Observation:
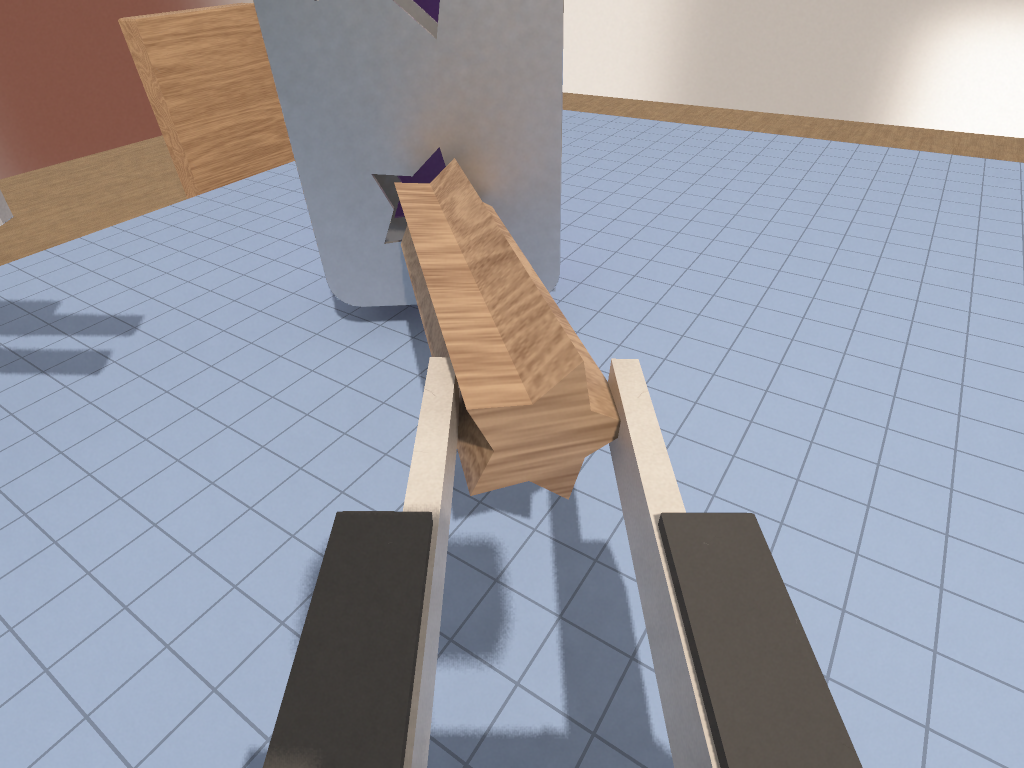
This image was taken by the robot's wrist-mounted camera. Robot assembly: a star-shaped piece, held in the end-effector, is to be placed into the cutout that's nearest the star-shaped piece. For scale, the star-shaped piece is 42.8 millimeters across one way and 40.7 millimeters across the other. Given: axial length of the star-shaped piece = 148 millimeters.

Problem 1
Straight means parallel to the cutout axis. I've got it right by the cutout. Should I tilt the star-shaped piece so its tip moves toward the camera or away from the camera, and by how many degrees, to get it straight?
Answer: Tip toward the camera, 5°
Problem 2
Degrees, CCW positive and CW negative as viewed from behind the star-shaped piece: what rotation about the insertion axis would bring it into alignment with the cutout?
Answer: 3°
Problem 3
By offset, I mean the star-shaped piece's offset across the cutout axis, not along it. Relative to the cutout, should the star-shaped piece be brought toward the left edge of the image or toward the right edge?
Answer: It should be brought toward the left edge.
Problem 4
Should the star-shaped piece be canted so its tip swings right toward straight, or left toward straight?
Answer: Right
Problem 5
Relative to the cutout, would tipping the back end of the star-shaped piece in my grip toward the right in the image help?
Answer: No
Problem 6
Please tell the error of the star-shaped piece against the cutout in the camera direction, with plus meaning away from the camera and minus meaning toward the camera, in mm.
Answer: -5.5 mm
